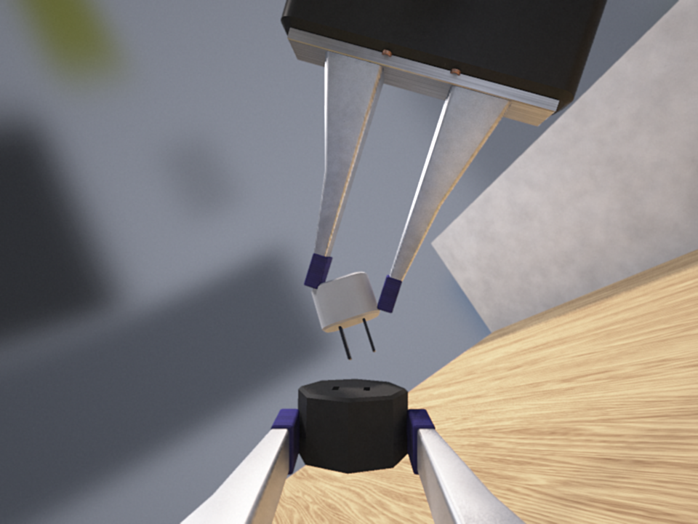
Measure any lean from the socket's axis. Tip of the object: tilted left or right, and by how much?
Right by 18°
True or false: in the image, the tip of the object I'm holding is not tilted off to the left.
True
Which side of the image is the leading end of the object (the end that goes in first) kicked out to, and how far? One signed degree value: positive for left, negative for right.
-18°
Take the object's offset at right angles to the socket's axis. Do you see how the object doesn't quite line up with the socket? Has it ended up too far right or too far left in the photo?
It's ended up too far right.
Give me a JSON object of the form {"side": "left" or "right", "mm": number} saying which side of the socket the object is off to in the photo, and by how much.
{"side": "right", "mm": 4.9}
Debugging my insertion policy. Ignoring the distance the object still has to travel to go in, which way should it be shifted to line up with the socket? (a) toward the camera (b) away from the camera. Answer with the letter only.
a
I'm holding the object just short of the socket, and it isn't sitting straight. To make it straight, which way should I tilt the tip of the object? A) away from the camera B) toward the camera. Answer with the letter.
A
